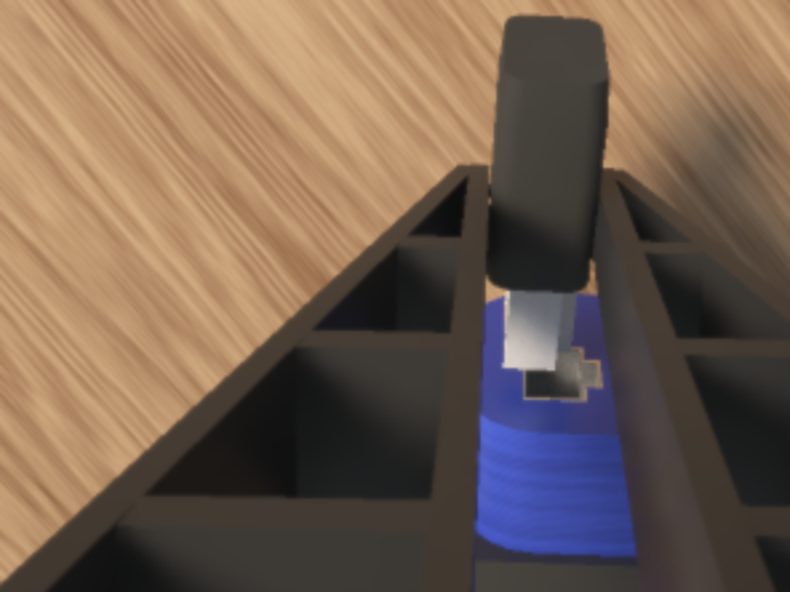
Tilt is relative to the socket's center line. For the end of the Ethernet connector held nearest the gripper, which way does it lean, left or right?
right
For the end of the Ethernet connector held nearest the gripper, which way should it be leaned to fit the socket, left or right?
left
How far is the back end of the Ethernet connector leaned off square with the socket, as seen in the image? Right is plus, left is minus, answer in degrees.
2°
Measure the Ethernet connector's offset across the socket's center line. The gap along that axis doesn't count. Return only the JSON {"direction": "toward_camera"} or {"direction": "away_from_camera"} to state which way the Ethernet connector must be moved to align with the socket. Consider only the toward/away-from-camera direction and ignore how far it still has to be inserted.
{"direction": "toward_camera"}
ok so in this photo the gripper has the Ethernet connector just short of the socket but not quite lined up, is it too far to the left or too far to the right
too far to the left
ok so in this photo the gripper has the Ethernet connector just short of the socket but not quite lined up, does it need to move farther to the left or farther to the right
farther to the right
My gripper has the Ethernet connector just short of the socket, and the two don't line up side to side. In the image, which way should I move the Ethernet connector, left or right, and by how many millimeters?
Right, 3.6 mm
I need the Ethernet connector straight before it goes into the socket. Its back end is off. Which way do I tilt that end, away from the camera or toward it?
Away from the camera.
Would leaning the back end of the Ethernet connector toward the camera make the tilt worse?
Yes
